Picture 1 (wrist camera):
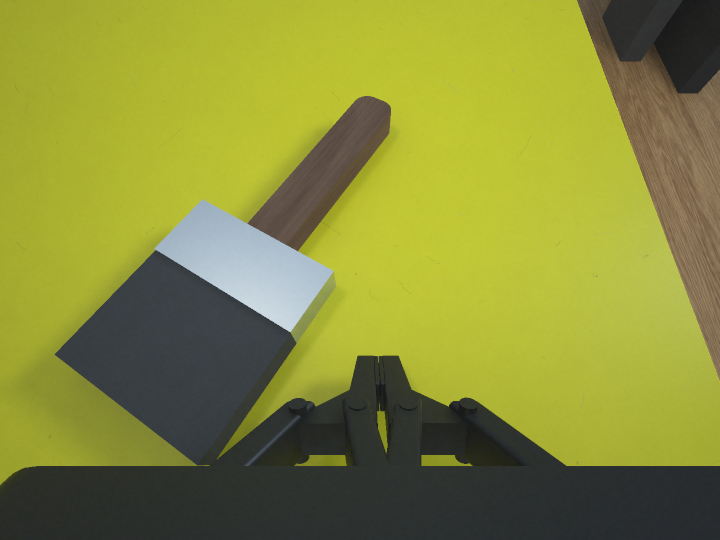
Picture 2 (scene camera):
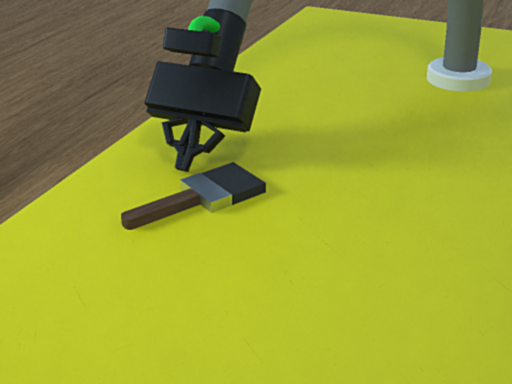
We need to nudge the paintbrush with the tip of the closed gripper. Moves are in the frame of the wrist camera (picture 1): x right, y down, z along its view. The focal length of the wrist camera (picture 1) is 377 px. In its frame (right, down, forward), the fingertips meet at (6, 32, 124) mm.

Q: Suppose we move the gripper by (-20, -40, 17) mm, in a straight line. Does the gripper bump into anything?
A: Yes
